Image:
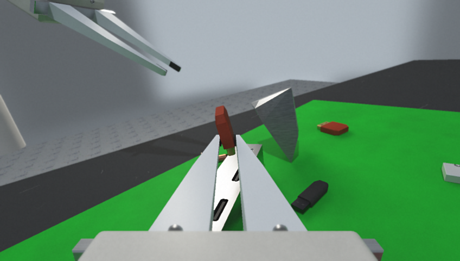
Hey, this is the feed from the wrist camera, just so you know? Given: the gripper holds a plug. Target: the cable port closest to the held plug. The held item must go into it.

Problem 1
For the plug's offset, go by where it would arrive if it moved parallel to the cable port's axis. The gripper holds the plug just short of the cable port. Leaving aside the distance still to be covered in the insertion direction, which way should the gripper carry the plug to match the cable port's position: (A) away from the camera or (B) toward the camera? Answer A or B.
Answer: B

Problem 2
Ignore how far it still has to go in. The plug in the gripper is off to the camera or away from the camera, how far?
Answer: Away from the camera, 6.1 mm.

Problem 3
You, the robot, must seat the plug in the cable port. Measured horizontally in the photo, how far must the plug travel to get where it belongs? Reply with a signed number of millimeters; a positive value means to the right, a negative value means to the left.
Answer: +3.2 mm

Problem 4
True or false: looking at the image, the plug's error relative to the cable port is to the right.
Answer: False

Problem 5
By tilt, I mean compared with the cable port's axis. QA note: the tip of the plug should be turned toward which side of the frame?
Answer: Left

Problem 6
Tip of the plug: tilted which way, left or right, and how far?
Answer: 8° to the right

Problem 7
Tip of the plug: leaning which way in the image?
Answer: Right

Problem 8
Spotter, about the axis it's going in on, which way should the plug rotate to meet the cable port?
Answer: Clockwise
